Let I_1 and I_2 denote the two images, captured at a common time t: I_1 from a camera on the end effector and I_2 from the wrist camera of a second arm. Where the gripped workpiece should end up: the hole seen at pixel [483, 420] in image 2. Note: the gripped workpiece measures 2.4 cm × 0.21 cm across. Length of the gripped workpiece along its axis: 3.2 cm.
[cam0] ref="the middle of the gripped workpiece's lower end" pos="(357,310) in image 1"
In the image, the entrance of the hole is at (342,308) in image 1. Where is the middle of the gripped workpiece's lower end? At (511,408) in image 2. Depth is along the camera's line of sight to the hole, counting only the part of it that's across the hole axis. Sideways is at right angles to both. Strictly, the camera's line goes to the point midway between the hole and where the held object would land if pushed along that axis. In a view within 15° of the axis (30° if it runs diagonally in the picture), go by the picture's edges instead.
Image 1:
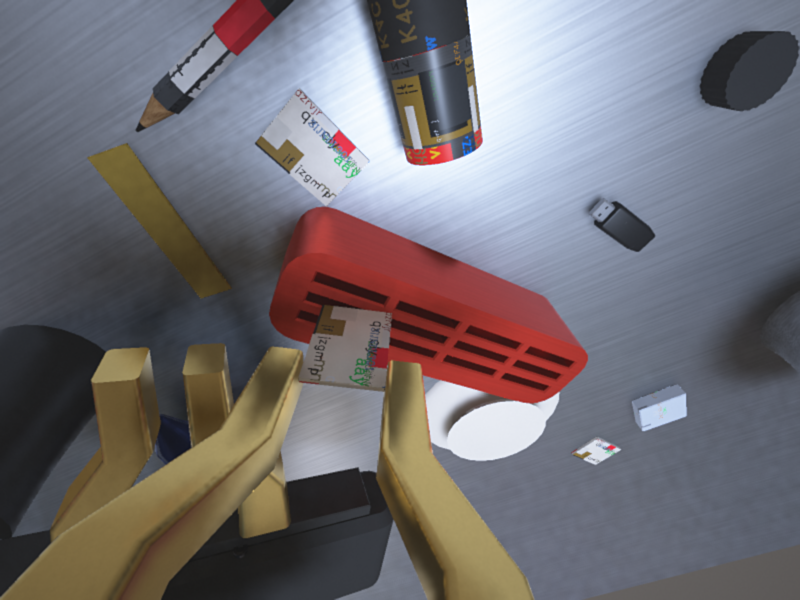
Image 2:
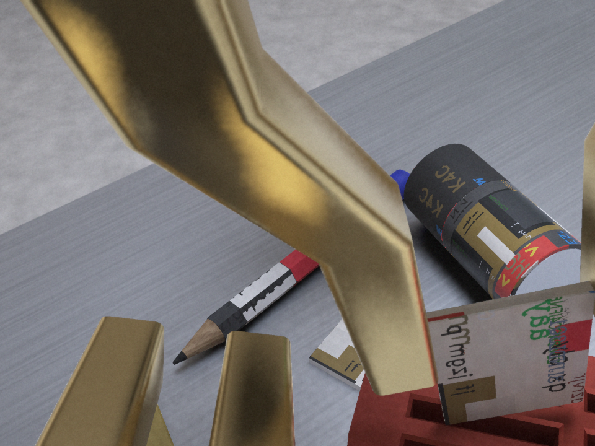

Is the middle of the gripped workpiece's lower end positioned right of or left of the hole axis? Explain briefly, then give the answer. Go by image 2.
Leading end at (511,408), hole at (483,420)
Gap along the axis ≈ 1.9 mm
Pushed straight in, it lands at (510,414)
Its miss has a component of 26.0 px right
Scale that way ≈ 5.91 px/mm
Offset = 26.0 / 5.91 = 4.4 mm
So: right
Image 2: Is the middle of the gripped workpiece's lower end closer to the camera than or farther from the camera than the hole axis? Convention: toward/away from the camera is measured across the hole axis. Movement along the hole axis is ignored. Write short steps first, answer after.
Image 2: leading end at (511,408), hole at (483,420)
Image 1: leading end at (357,310), hole at (342,308)
Let g be the gap along the axis, d the offset away from image 2's camera, and s the offset to the right in image 2
s ≈ 4.4 mm
In image 2 it looks 3.1 mm out along the axis: 0.53 g + 0.85 d - 0.03 s = 3.1
In image 1 it looks 0.7 mm out along the axis: 0.61 g - 0.72 d + 0.32 s = 0.7
Solving: g = 1.9 mm, d = 2.6 mm
So: farther
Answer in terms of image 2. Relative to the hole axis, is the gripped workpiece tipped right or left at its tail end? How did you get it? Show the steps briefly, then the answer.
Leading end at (511,408)
30 mm back along its center line: (508,309)
If it were straight, that would be at (534,297)
The difference has a component of 24.1 px left
At about 7.2 px/mm, that's 24.1 / 7.2 = 3.3 mm
Its tail end leans asin(3.3 / 30) = 6° that way, so its leading end points right
So: left
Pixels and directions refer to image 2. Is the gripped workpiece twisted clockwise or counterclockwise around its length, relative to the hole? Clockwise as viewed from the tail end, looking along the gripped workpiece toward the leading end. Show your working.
Across its leading end, its midline runs from (444,420) to (580,396)
Matched to the hole, that would run from (443,399) to (585,418)
So it's rolled about 20° counterclockwise
So: counterclockwise
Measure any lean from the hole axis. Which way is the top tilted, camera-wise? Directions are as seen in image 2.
Toward the camera.
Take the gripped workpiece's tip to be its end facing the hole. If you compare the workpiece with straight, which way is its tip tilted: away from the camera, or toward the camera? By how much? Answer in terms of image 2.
Away from the camera, 6 degrees
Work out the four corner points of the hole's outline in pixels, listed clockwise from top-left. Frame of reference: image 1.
(308,292), (378,315), (373,323), (304,301)
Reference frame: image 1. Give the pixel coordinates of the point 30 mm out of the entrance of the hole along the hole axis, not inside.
(340,373)
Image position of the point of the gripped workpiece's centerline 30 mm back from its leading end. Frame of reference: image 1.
(343,379)
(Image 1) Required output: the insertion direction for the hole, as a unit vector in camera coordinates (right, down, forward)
[-0.11, -0.59, 0.80]
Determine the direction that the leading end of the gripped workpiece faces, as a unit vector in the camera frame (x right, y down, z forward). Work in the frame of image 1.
[0.04, -0.62, 0.78]
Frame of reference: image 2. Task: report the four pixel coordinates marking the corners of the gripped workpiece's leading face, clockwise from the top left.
(443,415), (578,391), (583,402), (445,425)
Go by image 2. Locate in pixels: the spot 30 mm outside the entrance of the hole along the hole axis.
(500,312)
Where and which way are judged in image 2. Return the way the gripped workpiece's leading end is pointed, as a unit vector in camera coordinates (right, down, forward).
[0.24, 0.67, 0.70]
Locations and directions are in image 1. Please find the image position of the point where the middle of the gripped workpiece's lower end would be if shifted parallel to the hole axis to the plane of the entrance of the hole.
(357,307)
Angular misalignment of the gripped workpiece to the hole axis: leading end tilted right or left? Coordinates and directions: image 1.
right
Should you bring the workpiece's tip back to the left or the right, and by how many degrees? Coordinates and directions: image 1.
The left, 8°
